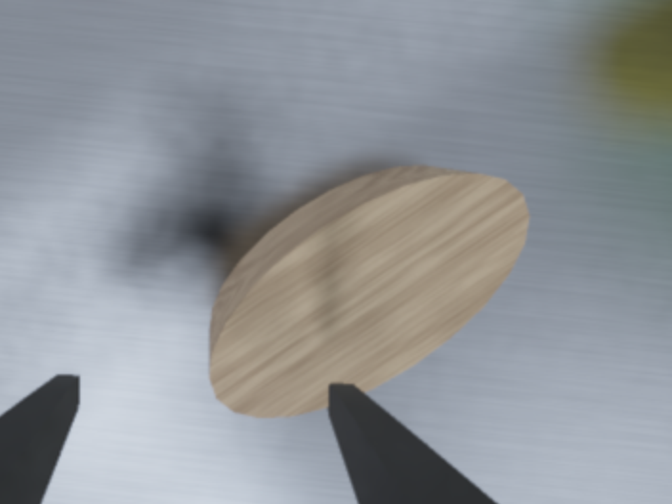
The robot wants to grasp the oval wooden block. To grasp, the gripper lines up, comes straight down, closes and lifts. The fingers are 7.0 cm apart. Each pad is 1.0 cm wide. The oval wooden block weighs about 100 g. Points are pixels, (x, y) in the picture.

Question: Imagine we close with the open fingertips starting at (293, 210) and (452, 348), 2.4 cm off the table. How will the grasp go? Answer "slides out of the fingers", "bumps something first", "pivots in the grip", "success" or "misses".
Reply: success
